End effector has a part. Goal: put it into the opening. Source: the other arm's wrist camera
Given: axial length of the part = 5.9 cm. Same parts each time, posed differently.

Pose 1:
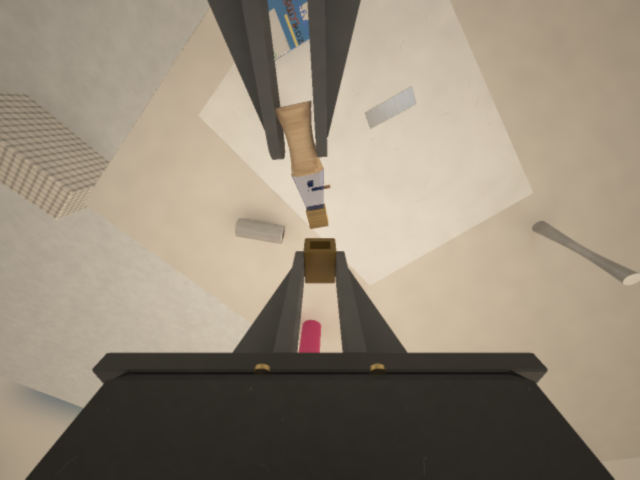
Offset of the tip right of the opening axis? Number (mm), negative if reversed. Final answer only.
0

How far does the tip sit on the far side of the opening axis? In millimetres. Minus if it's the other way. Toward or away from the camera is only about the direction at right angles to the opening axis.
+5

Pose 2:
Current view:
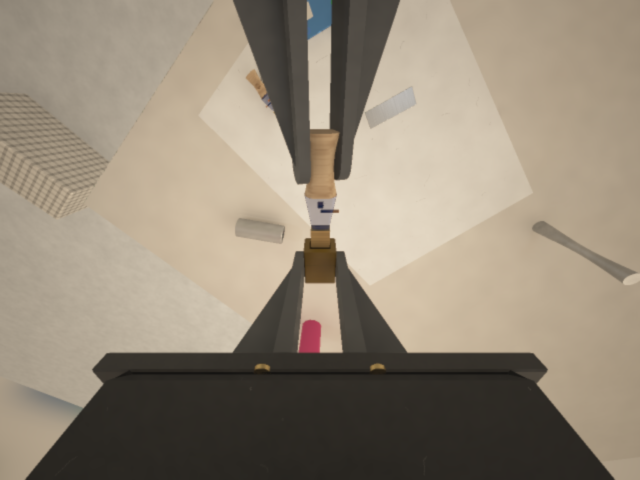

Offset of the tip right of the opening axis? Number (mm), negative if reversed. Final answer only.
0

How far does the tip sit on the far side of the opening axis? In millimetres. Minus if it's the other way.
0

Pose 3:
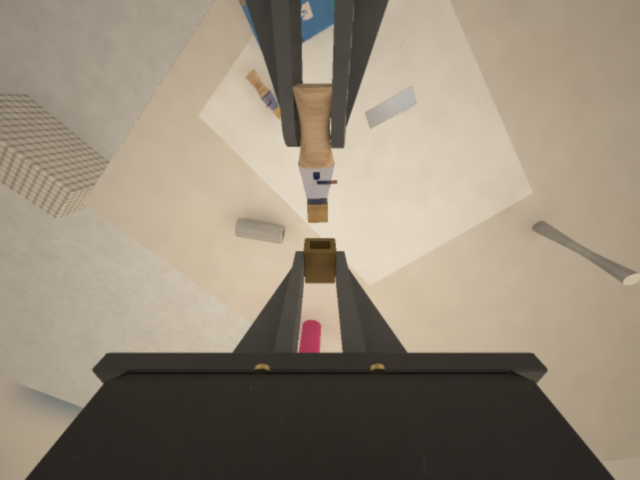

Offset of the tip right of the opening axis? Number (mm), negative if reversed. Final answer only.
-1

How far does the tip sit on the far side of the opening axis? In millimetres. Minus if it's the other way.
+1
